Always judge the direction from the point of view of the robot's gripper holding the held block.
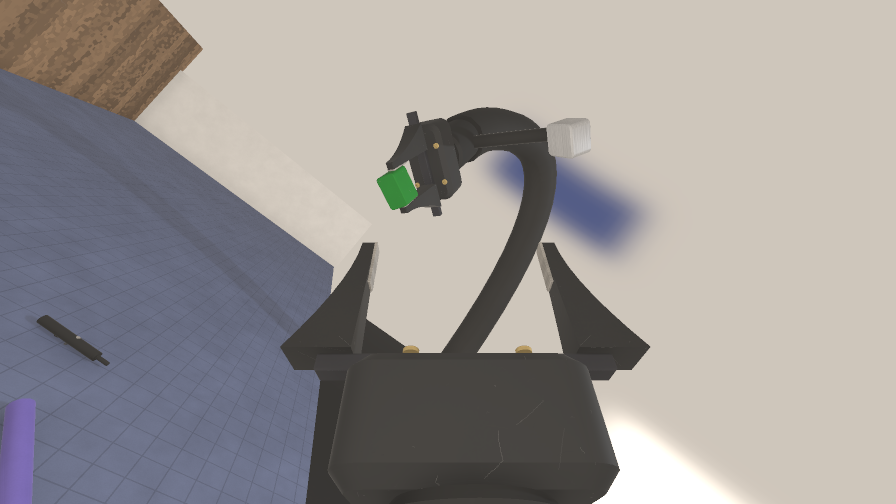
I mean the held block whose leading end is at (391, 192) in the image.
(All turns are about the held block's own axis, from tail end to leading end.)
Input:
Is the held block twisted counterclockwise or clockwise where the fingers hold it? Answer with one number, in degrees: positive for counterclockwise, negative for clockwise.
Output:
-12

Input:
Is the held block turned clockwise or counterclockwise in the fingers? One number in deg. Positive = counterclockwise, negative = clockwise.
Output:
-12
